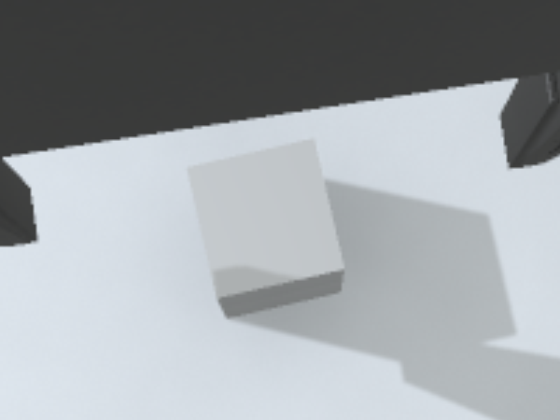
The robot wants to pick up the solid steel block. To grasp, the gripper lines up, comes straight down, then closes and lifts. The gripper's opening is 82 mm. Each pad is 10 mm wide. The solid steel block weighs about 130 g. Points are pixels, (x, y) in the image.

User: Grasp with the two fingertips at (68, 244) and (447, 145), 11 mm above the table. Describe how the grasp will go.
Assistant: It's held firmly, and lifts cleanly.
